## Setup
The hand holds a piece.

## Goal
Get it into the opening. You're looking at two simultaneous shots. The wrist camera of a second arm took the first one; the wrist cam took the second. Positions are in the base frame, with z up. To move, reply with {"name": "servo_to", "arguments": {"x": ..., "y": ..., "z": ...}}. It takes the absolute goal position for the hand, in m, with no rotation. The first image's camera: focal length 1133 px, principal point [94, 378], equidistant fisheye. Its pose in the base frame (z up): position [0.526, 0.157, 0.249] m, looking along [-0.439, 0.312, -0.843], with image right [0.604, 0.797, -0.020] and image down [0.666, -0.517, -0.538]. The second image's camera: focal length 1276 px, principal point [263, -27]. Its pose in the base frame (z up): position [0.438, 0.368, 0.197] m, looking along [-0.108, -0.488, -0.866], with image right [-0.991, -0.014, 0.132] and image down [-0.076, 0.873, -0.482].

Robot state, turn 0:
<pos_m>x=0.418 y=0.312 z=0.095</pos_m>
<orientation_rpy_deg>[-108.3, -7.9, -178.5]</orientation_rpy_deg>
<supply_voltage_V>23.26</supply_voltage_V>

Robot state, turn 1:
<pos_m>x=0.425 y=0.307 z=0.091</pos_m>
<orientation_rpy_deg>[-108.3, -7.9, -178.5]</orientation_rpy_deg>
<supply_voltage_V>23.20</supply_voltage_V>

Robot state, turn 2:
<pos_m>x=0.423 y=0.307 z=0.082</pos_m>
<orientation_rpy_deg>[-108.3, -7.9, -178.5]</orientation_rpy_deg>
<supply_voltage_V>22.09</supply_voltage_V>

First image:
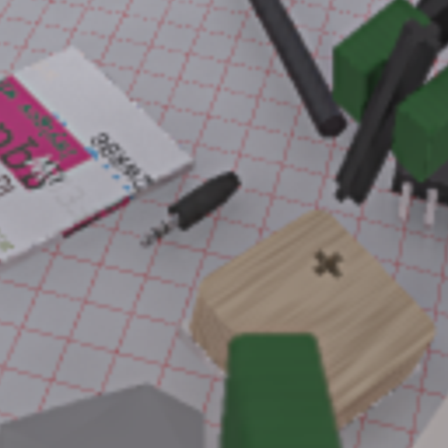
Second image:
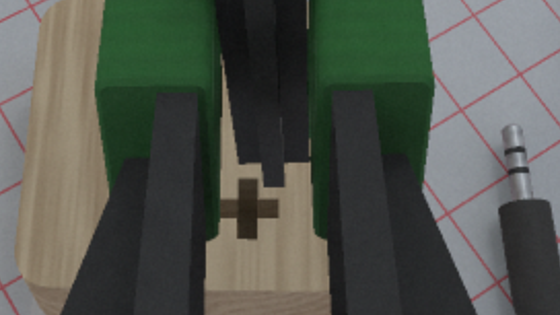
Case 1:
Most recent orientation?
[-108.3, -7.9, -178.5]
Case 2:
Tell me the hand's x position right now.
0.423
